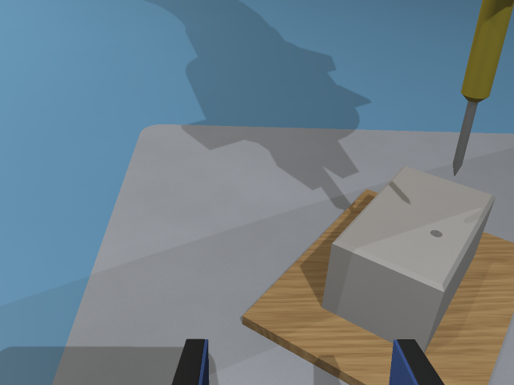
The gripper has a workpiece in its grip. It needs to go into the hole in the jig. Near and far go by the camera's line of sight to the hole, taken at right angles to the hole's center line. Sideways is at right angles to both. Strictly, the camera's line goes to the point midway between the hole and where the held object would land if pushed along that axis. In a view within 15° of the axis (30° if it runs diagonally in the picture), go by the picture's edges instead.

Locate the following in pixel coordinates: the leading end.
(454, 175)
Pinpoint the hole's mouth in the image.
(436, 233)
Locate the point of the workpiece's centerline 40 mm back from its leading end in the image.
(487, 42)
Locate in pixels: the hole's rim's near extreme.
(435, 236)
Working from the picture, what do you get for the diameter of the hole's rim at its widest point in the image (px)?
12 px
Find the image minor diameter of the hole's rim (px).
6 px
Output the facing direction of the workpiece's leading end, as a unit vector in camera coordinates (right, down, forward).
[-0.01, 0.85, 0.53]
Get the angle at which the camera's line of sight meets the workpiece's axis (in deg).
62°
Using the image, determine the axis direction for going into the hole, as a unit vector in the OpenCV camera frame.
[-0.05, 0.84, 0.55]
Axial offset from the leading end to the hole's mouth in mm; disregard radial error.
22.6 mm
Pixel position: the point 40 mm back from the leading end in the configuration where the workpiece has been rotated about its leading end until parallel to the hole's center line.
(494, 43)
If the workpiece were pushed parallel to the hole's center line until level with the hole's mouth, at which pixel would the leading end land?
(436, 235)
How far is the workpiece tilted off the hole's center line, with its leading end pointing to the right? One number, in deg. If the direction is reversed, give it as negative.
2
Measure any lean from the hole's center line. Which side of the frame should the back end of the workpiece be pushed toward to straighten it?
Right
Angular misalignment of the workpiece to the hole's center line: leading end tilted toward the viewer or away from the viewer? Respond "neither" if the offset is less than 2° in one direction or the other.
neither
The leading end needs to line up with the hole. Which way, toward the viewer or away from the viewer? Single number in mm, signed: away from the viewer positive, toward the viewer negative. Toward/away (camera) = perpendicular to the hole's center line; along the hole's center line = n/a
0.8
